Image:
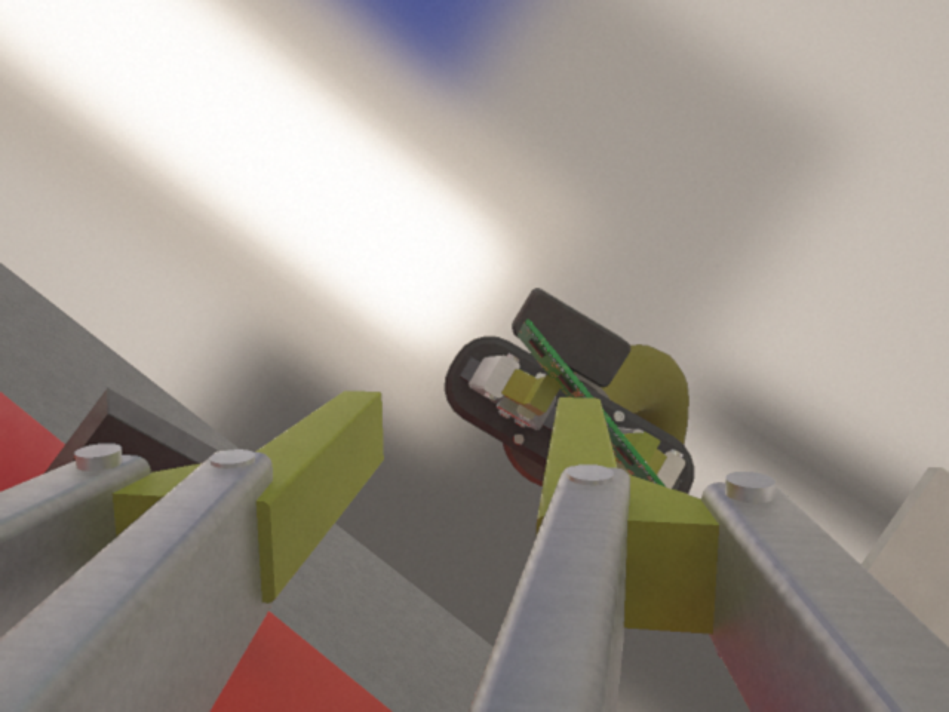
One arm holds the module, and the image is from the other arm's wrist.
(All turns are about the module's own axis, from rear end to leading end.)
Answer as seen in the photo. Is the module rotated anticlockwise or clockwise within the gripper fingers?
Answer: clockwise
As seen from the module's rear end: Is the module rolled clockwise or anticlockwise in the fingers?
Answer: anticlockwise
